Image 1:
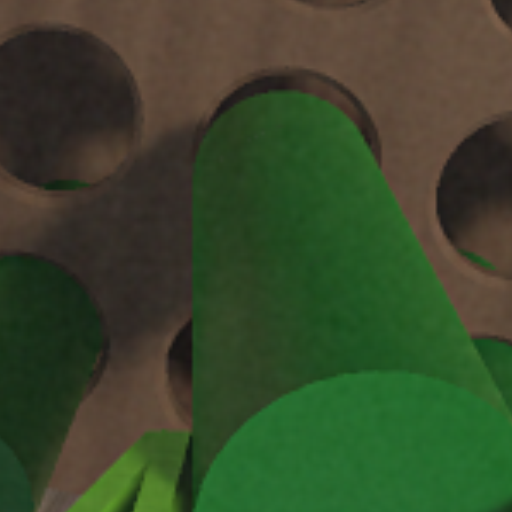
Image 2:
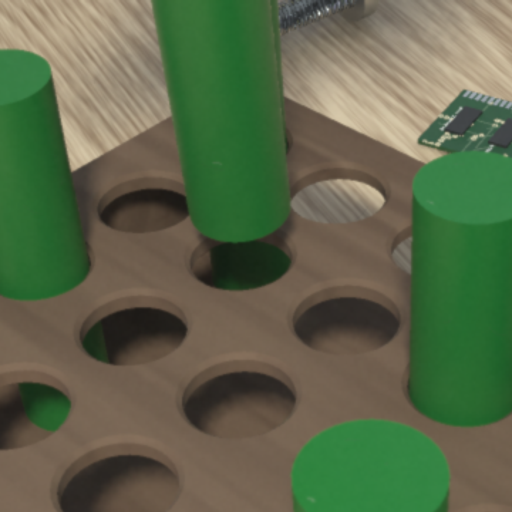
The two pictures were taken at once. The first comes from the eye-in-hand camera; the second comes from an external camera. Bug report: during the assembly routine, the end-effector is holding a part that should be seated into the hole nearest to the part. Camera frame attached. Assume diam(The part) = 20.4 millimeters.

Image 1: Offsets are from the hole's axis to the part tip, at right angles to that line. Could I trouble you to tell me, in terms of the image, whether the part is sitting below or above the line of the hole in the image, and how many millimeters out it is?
Above, 1.0 mm
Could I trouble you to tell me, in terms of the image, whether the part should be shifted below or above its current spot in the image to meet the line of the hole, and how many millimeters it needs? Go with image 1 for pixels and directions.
Below, 1.0 mm
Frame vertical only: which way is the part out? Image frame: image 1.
Toward the top
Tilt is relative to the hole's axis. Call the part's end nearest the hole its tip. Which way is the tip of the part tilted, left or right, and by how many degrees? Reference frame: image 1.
Left, 5 degrees
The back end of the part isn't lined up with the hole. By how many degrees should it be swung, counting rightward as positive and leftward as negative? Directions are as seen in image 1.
-5°
